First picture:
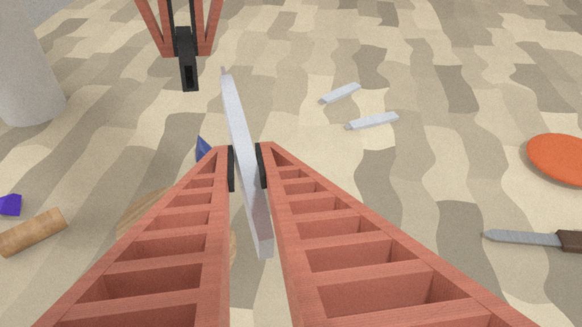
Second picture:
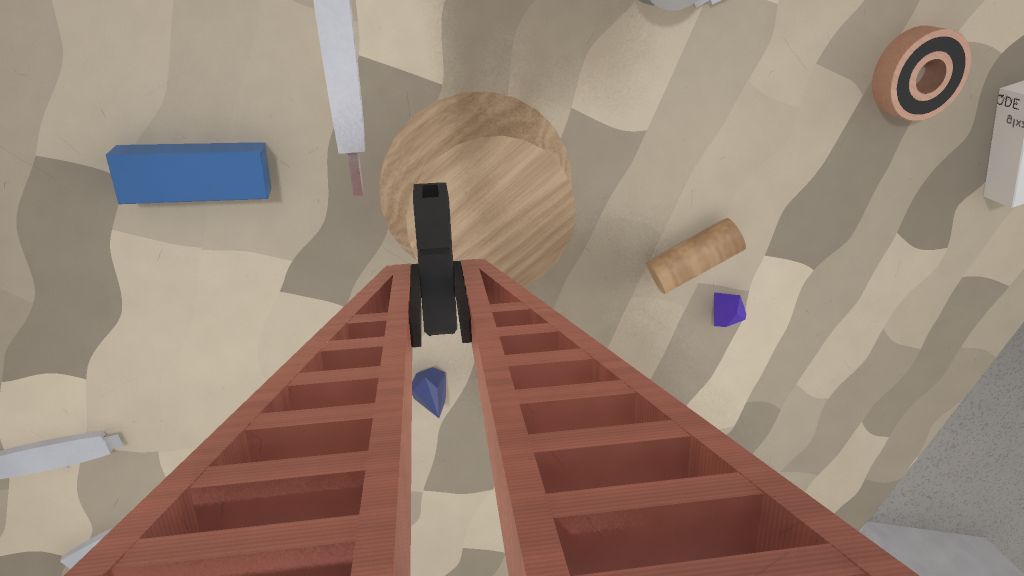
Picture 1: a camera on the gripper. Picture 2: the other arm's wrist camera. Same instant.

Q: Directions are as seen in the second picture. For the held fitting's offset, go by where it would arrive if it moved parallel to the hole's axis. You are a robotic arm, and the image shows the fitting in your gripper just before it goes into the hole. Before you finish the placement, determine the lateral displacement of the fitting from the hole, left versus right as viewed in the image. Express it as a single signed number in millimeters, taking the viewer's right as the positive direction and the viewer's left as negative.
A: -12 mm
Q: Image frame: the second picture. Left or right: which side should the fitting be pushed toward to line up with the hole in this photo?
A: right
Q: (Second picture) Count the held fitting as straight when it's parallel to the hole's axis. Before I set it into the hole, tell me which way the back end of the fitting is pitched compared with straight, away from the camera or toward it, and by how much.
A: Away from the camera by 4°
